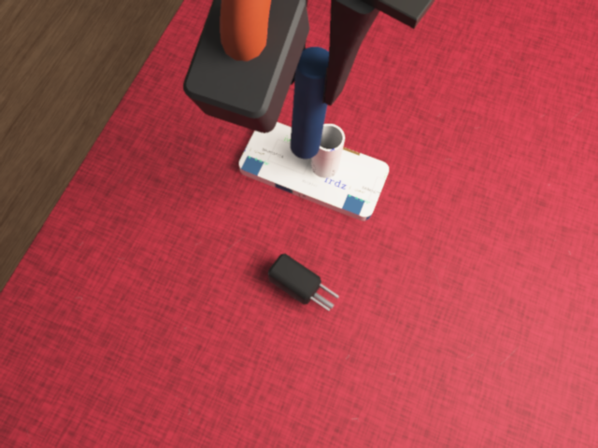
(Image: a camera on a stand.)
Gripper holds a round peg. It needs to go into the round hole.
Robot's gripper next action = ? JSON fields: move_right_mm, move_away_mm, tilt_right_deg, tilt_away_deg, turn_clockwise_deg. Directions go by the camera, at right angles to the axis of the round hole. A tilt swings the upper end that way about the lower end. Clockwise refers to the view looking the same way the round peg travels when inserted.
{"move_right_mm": 17.7, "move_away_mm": 27.9, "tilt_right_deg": -2, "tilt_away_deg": 0, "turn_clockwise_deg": 0}
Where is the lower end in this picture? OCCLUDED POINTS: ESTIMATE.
x=304, y=146
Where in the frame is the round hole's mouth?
x=329, y=137
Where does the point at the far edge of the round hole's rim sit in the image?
x=330, y=125
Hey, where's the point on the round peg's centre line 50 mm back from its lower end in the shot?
x=309, y=109
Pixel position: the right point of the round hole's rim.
x=342, y=138
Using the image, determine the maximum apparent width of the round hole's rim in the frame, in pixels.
27 px
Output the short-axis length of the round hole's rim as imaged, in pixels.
24 px
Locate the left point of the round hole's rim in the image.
x=315, y=135
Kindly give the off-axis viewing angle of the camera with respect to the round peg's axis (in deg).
28°
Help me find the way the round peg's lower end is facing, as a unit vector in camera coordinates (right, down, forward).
[-0.05, 0.34, 0.94]
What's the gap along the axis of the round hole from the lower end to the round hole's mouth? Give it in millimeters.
32 mm
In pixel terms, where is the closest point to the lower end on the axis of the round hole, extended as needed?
x=332, y=115
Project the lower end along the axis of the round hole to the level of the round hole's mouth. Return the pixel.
x=303, y=166
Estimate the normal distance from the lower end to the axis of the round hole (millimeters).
33 mm
